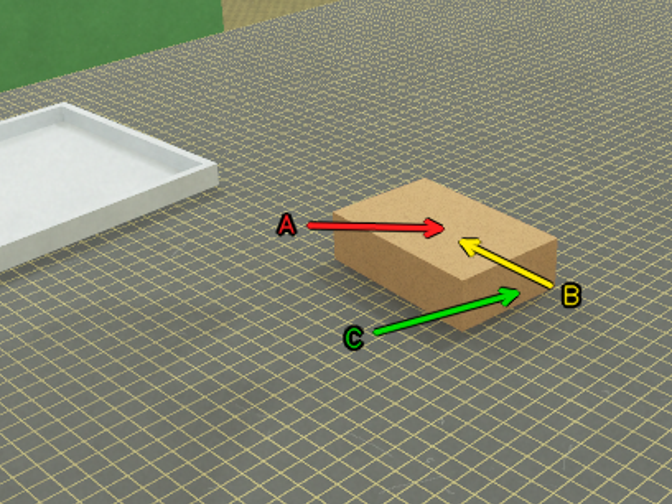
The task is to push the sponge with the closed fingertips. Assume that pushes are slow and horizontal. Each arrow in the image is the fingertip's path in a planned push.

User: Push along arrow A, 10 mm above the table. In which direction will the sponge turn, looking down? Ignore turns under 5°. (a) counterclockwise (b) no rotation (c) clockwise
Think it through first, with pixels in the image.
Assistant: The push goes from (309, 225) to (440, 228).
In the image, it goes mostly right.
The center of mass is at (442, 248). Projected to the push's height, it's at (442, 254).
The push's line passes above the center of mass.
Pushing right, above the center of mass, turns it clockwise.
Answer: c
